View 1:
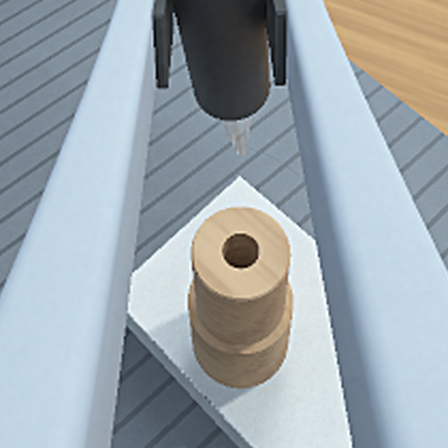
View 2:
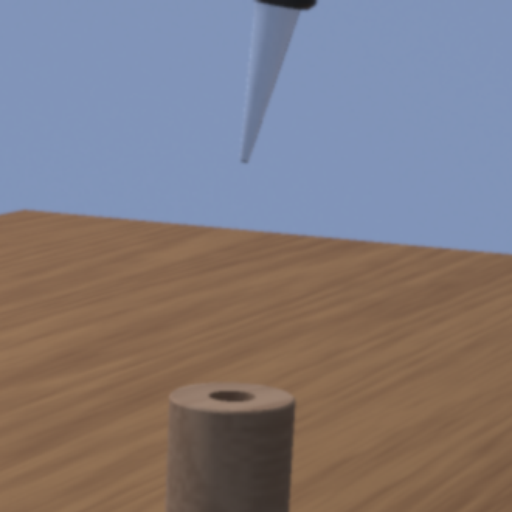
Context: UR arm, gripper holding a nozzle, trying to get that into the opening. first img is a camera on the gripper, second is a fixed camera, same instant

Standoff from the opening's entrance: 40.7 mm
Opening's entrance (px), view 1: (240, 250)
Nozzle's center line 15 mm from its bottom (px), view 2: (263, 71)
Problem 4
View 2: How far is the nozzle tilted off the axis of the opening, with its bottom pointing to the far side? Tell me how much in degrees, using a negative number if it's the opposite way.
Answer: 4
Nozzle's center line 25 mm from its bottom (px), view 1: (232, 90)
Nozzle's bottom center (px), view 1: (241, 151)
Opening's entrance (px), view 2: (232, 396)
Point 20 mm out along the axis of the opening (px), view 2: (237, 283)
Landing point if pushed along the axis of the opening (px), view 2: (232, 396)
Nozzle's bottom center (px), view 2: (243, 161)
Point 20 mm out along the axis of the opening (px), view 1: (241, 206)
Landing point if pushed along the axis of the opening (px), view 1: (240, 251)
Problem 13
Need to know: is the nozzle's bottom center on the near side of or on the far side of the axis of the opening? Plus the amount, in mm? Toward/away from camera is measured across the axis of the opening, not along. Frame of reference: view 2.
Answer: 0.0 mm
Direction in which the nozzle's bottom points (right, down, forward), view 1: [0.08, 0.53, 0.85]
